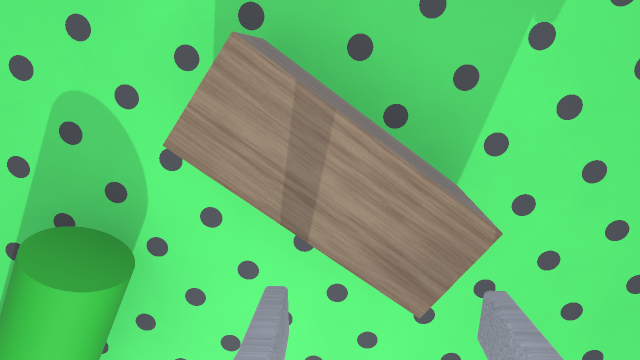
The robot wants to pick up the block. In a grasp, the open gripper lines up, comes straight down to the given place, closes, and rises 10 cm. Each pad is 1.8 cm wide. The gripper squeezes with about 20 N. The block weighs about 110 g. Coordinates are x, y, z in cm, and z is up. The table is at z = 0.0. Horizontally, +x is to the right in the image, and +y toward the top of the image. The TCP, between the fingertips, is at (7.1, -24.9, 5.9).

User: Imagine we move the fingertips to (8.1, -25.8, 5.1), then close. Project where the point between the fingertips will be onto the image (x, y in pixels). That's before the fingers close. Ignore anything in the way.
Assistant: (410, 322)

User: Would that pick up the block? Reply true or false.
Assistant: false
